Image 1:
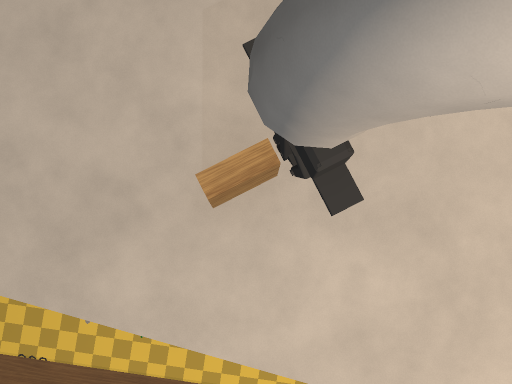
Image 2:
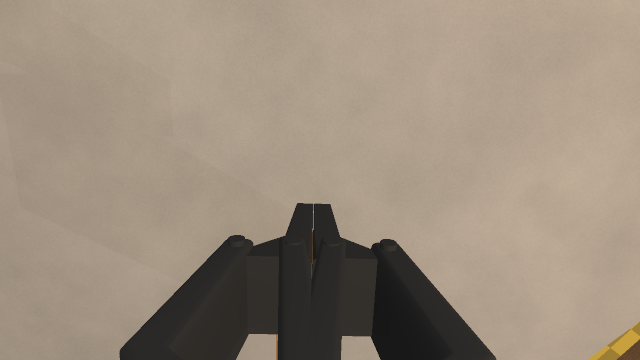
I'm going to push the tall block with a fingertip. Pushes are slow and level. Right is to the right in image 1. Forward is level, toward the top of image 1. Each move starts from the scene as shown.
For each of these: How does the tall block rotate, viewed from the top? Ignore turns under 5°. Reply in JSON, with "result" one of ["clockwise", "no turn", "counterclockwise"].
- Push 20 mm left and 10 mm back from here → {"result": "no turn"}
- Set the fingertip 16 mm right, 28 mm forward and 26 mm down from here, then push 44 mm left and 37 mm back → {"result": "no turn"}
